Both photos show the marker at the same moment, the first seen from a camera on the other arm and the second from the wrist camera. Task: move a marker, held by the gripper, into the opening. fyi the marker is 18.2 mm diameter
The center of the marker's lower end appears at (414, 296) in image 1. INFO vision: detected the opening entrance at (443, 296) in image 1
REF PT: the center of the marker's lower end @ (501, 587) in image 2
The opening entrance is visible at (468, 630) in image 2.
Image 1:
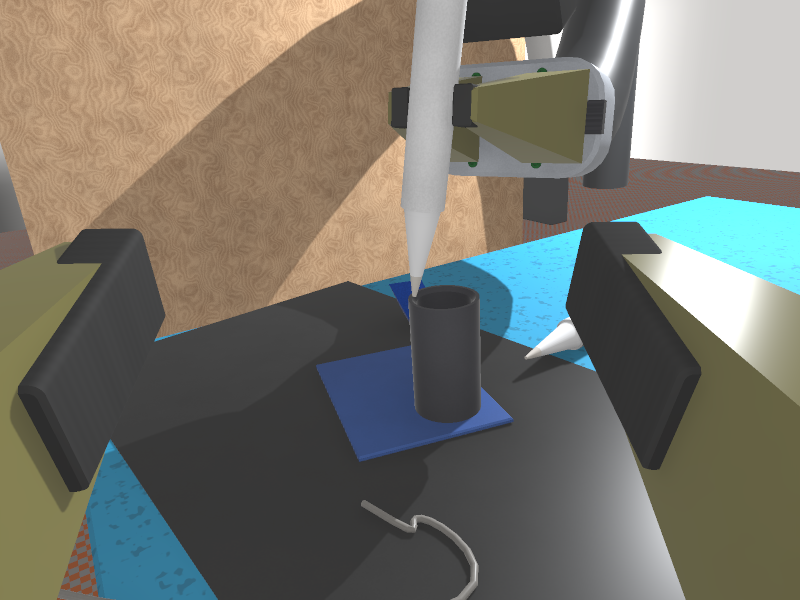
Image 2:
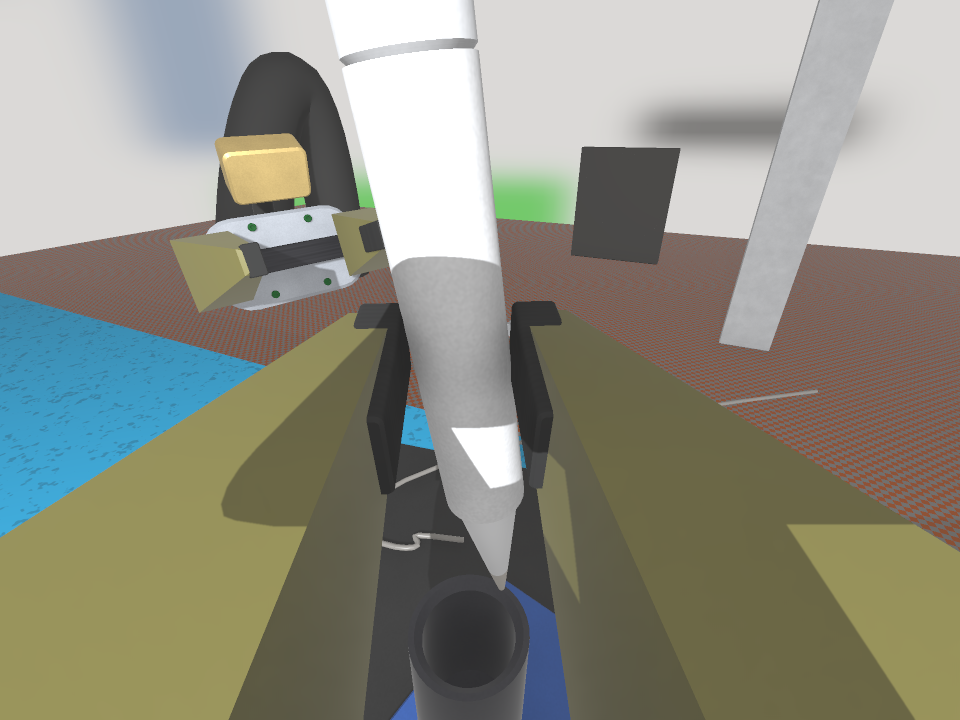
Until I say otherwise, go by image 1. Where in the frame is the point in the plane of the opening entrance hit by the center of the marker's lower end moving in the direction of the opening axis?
(414, 301)
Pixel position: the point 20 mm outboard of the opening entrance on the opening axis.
(442, 253)
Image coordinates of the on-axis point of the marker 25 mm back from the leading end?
(419, 241)
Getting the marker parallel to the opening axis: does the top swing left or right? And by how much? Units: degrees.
8 degrees left
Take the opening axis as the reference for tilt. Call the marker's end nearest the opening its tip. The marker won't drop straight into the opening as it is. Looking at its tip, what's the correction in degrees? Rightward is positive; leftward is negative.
+8°
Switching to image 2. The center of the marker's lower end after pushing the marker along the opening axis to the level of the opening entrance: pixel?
(501, 592)
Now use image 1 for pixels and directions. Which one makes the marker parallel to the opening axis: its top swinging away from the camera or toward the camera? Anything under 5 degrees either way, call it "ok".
ok
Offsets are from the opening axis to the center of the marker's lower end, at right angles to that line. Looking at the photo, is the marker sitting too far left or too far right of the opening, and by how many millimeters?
Too far left, 12.9 mm
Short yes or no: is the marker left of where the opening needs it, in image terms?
Yes
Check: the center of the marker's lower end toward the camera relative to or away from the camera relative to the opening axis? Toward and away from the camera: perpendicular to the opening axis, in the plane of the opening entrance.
toward
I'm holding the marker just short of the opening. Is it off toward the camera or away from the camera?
It's off toward the camera.
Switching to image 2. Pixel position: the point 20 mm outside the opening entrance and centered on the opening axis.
(468, 580)
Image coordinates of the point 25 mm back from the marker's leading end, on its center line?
(491, 529)
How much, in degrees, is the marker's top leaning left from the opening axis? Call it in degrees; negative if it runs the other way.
7
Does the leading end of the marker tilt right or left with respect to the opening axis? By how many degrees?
7 degrees right
